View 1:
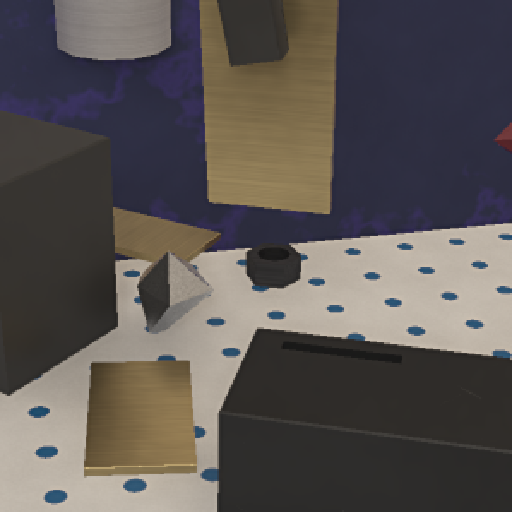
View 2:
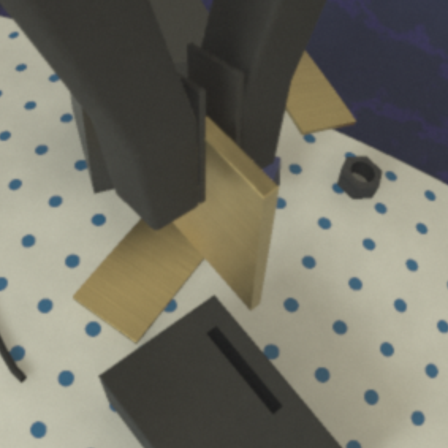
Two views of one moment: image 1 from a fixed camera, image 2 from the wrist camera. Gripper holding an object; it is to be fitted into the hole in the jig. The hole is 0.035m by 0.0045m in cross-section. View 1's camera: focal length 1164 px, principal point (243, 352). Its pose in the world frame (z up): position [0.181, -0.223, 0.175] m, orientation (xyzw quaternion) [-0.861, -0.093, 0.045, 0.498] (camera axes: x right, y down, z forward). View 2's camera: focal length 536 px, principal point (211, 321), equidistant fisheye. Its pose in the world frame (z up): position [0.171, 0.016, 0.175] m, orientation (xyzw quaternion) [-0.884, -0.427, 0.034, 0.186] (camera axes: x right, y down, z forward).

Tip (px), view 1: (269, 205)
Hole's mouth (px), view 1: (341, 352)
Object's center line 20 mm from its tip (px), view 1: (269, 141)
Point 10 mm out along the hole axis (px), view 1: (343, 321)
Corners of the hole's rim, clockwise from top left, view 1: (283, 341), (402, 355), (401, 363), (280, 348)
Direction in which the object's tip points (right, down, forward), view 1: [0.02, 0.76, 0.65]
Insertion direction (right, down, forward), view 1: [-0.01, 0.87, 0.50]
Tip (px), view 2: (213, 260)
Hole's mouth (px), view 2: (244, 369)
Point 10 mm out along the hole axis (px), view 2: (249, 360)
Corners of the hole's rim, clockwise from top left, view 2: (205, 333), (216, 325), (283, 406), (272, 414)
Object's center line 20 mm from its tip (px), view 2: (210, 229)
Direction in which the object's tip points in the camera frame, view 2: [0.04, 0.25, 0.97]
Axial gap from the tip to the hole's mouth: 43.7 mm
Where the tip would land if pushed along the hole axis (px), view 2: (200, 320)
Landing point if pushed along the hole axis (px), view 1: (265, 344)

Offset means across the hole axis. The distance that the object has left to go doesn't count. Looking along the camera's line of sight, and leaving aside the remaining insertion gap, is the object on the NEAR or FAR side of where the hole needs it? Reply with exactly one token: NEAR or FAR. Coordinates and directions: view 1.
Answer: FAR

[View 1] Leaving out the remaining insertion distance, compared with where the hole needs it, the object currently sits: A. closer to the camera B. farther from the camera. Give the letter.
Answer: B

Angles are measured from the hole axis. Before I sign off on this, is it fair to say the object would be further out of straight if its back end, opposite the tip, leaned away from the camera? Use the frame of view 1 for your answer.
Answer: No

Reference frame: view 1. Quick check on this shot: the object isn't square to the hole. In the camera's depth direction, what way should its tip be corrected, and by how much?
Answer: Toward the camera, 10°

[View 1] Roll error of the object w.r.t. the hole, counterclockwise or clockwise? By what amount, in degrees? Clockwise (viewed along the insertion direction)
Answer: 1° counterclockwise

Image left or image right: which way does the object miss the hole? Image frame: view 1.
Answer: Image left

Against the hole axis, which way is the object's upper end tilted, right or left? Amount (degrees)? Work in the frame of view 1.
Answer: 1° left

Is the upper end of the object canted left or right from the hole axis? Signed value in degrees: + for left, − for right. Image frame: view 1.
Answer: 1
